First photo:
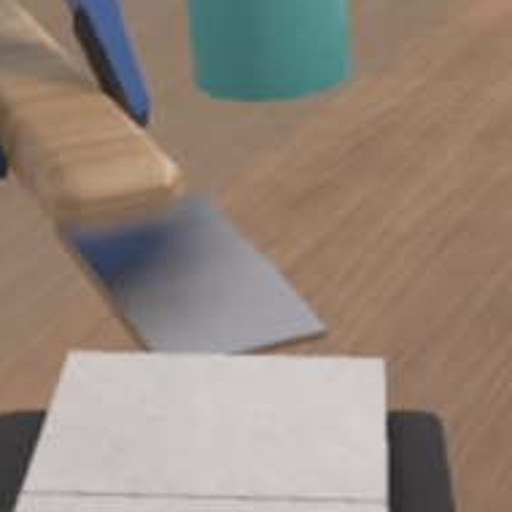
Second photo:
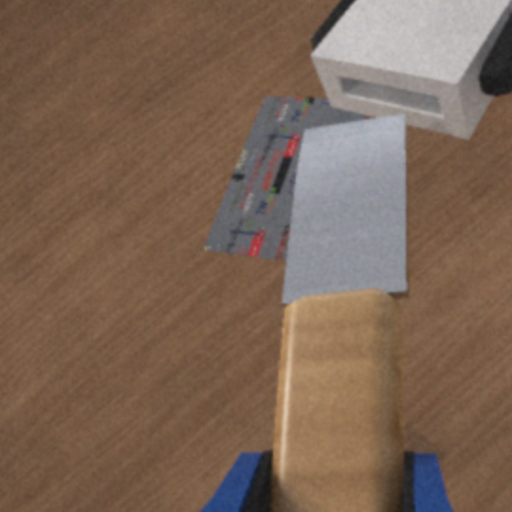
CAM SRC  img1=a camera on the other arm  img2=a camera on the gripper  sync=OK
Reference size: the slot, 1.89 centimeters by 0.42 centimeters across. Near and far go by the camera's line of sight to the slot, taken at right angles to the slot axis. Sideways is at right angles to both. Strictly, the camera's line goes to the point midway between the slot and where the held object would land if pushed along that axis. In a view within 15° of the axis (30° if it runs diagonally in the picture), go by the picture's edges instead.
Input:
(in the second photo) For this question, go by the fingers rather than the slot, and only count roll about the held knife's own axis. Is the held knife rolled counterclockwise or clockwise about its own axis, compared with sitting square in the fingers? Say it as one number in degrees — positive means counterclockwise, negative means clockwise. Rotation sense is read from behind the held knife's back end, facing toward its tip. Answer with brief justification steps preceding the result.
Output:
Across its tip, its midline runs from [305, 131] to [405, 115]
Square in the fingers, that would run from [303, 125] to [406, 122]
So it's rolled about 10° counterclockwise
So: 10
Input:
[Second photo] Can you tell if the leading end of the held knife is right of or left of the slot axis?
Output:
Left
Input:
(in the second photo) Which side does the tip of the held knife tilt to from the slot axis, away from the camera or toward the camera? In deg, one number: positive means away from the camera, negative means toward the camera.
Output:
19
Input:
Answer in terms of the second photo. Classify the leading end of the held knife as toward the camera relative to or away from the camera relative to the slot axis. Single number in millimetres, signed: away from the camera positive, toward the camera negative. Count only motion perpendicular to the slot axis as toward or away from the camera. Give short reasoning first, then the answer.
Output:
The second photo: tip at [354, 123], slot at [388, 96]
The first photo: tip at [248, 353], slot at [227, 416]
Let g be the gap along the axis, d the offset away from the second photo's camera, and s the offset to the right in the second photo
s ≈ -1.9 mm
In the second photo it looks 6.6 mm out along the axis: 0.83 g + 0.56 d + 0.01 s = 6.6
In the first photo it looks 6.0 mm out along the axis: 0.55 g - 0.59 d - 0.58 s = 6.0
Solving: g = 8.3 mm, d = -0.5 mm
So: -0.5
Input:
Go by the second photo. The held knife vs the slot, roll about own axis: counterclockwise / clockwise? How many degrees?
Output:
0°
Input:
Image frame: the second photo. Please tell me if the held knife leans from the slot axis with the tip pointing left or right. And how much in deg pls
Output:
22° left
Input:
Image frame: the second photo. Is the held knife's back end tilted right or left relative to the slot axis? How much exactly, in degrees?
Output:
22° right
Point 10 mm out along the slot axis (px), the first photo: [236, 358]
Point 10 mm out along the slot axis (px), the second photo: [358, 139]
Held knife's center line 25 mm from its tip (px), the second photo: [347, 254]
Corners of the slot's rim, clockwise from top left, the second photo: [337, 77], [437, 98], [441, 116], [344, 94]
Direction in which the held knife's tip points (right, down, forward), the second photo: [-0.02, -0.82, 0.57]
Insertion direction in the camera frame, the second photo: [0.45, -0.79, 0.42]
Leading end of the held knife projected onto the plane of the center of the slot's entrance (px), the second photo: [379, 88]
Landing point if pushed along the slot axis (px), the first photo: [241, 402]
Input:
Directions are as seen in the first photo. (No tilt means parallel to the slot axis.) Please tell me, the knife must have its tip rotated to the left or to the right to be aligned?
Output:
To the left.
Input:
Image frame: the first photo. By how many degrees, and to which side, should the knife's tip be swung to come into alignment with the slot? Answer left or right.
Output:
28 degrees, left
